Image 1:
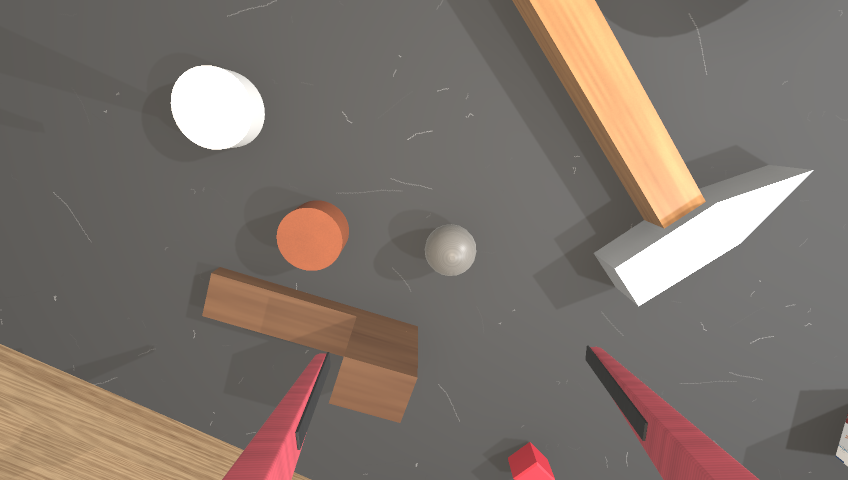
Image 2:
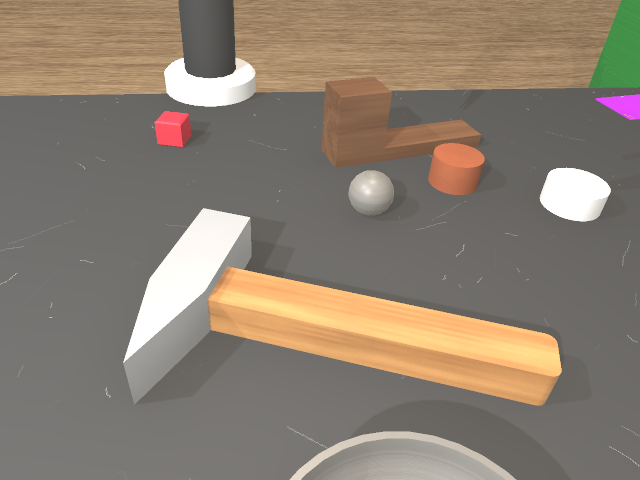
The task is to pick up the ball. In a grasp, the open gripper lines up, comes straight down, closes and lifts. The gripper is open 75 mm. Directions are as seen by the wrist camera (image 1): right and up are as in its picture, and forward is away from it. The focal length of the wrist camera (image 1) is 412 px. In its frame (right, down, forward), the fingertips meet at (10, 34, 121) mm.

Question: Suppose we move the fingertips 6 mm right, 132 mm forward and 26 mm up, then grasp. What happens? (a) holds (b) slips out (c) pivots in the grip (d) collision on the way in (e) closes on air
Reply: a
